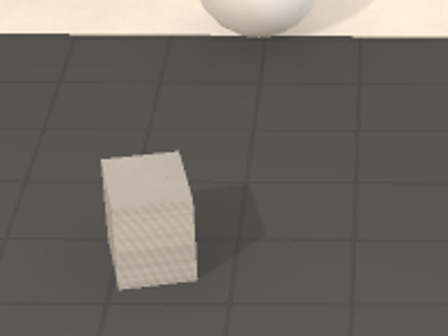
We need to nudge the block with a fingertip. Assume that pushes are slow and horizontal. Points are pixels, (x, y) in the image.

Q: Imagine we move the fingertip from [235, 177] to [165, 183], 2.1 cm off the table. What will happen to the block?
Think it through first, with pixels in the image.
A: In the image, it goes mostly left.
The center of mass is at [149, 219]. Projected to the push's height, it's at [147, 201].
The push's line passes above the center of mass.
Pushing left, above the center of mass, turns it counterclockwise.
Answer: It slides, and turns counterclockwise by about 40° (seen from above).
